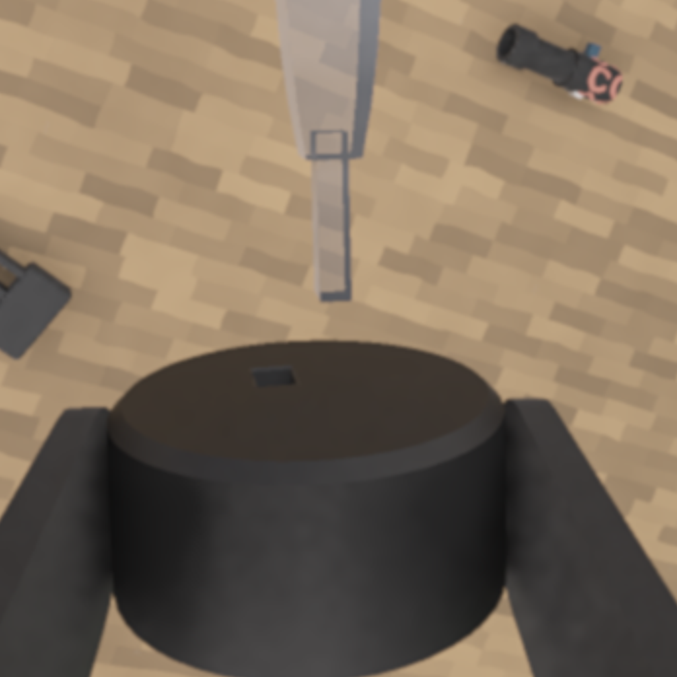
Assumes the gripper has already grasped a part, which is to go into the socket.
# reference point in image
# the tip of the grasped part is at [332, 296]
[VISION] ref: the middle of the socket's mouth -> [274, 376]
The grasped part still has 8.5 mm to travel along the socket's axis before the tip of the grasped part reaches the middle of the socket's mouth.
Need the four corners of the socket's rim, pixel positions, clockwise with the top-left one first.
[252, 369], [290, 366], [297, 383], [257, 386]

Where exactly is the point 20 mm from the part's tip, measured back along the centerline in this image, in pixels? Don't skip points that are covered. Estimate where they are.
[328, 130]

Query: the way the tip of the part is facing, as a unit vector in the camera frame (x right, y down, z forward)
[0.02, 1.00, 0.06]

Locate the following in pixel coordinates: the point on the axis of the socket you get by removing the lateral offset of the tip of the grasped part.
[272, 304]

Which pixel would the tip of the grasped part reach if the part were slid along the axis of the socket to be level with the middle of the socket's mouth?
[334, 366]

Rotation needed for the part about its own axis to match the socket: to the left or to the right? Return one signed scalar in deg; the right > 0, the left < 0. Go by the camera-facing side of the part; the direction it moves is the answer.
2

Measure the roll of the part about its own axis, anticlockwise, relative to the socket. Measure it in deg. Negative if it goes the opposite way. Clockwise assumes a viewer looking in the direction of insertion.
-2

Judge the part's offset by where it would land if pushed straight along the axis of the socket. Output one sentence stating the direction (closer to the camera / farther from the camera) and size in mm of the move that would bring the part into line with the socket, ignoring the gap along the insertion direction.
Move it 3 mm closer to the camera.
